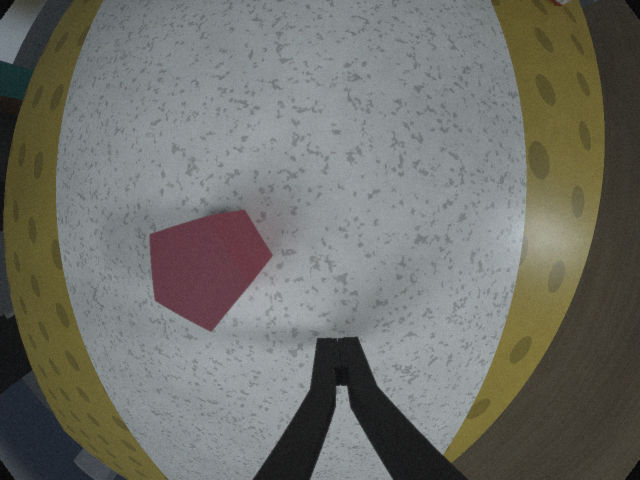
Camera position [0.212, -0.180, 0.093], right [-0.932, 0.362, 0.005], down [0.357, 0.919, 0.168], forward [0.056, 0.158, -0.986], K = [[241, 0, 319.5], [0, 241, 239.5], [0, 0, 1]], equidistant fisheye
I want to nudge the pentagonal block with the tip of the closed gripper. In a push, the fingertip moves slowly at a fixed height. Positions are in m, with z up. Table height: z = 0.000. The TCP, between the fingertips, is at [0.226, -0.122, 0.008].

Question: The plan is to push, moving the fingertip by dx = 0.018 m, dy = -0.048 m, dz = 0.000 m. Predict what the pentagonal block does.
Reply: It slides, and turns counterclockwise by about 10° (seen from above).
